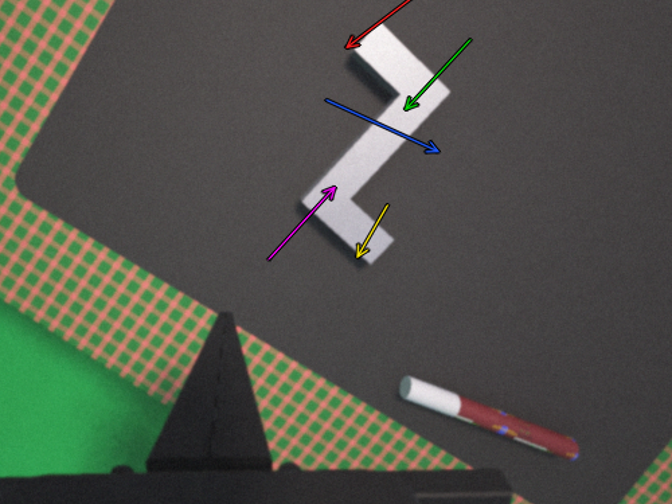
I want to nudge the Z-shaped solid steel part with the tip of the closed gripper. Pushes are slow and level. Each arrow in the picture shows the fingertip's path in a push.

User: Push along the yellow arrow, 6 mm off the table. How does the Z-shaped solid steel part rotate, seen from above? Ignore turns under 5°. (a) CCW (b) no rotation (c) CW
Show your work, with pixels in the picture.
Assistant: The push goes from [387, 204] to [357, 256].
In the picture, it goes mostly down.
The center of mass is at [371, 147].
The push's line passes right of the center of mass.
Pushing down, right of the center of mass, turns it clockwise.
Answer: c
